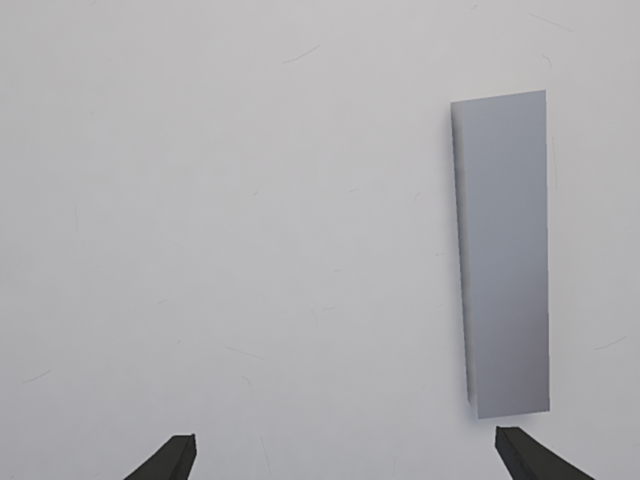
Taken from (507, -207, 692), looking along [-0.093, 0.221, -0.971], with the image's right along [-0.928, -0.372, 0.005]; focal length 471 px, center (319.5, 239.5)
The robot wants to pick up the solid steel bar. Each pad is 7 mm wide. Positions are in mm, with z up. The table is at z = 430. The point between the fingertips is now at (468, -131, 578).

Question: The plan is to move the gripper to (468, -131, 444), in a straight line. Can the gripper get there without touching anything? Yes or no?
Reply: Yes

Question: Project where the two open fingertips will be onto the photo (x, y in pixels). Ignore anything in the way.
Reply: (256, 283) and (406, 280)

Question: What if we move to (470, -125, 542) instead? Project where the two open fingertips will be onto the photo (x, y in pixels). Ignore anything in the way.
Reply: (212, 387) and (446, 381)

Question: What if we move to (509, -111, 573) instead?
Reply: (42, 443) and (330, 435)

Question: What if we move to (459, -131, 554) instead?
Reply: (240, 404) and (492, 398)

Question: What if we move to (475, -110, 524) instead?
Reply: (197, 391) and (406, 386)

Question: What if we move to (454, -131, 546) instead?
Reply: (257, 396) and (497, 389)

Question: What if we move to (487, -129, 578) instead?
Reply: (128, 425) and (430, 417)
